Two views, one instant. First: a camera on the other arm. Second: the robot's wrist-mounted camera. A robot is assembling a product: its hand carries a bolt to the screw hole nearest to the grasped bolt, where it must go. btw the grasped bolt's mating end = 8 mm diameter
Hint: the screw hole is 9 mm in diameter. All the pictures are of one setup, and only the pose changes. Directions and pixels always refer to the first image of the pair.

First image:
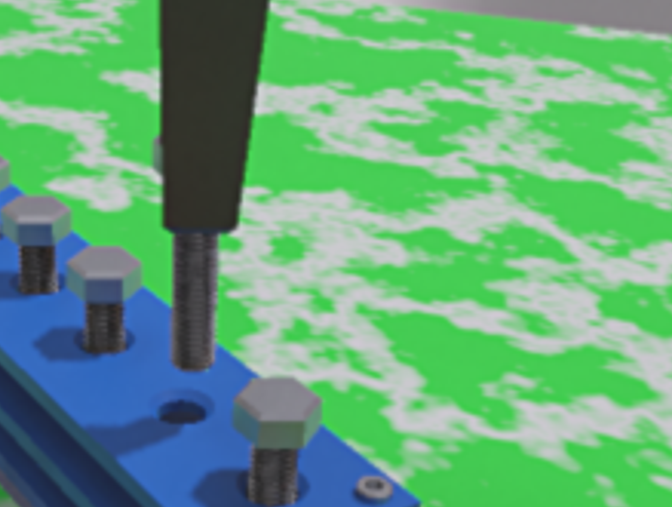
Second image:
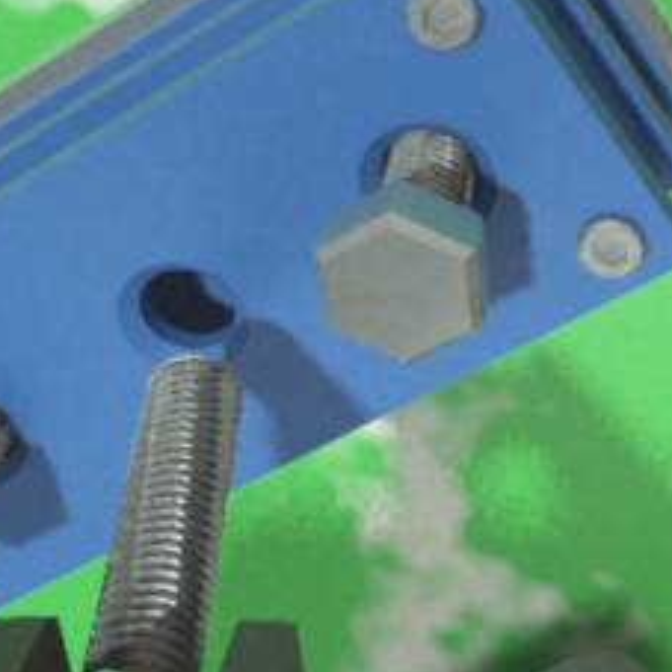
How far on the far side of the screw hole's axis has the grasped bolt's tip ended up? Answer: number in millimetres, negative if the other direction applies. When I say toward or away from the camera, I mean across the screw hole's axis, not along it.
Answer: -4.7
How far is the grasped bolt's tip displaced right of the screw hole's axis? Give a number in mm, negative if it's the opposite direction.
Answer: 1.7

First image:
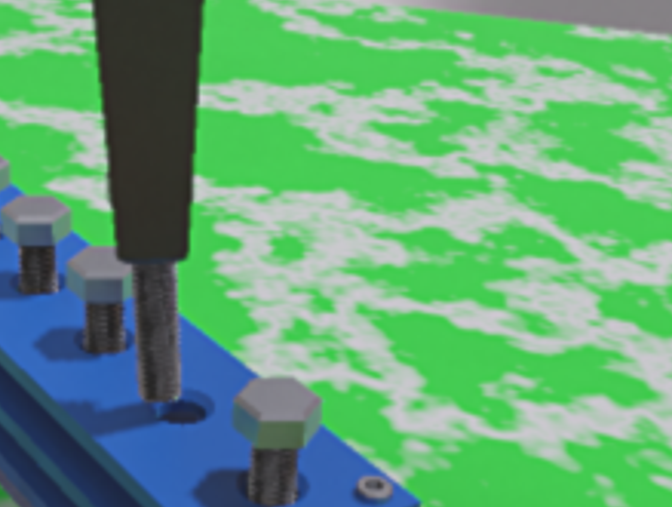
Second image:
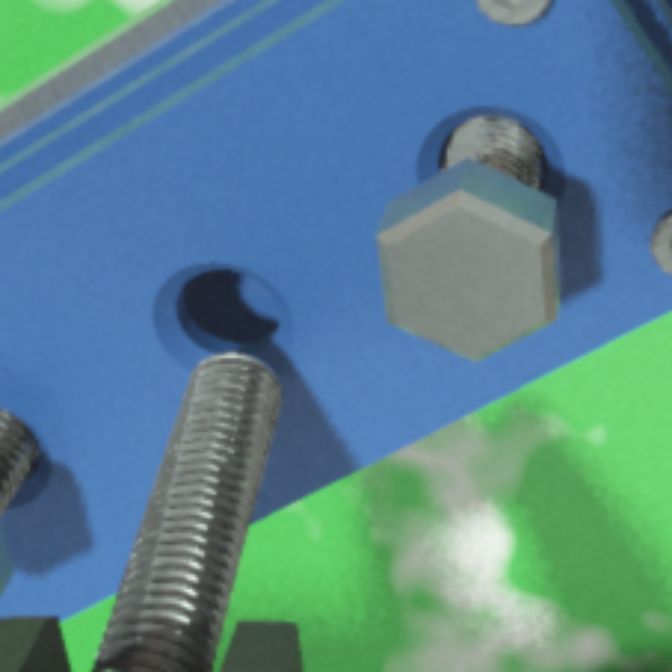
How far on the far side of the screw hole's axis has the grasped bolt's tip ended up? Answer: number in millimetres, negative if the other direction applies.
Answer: -1.7
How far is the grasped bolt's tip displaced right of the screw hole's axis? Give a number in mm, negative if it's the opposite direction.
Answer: -3.9

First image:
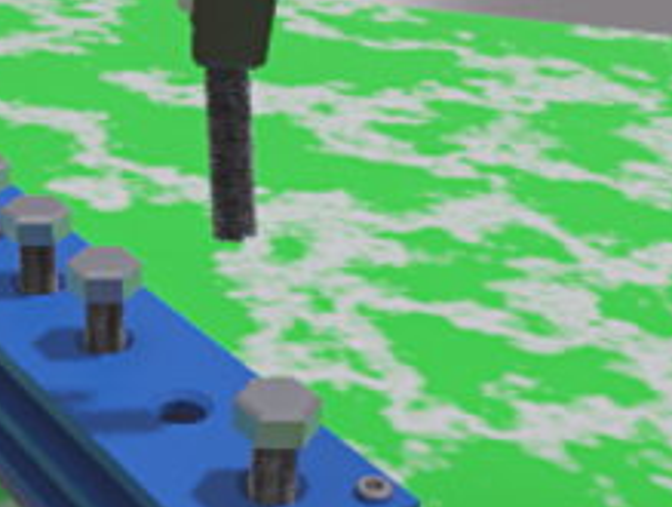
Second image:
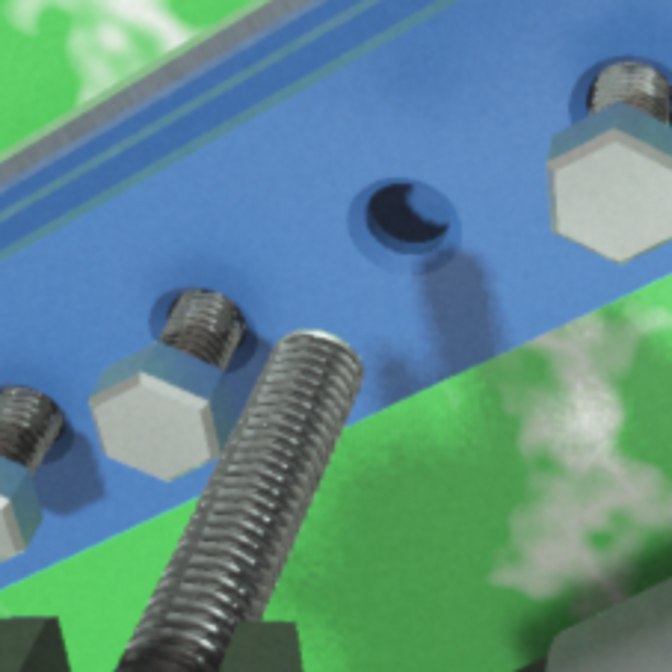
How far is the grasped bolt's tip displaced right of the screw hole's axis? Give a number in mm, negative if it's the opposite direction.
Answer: 8.2
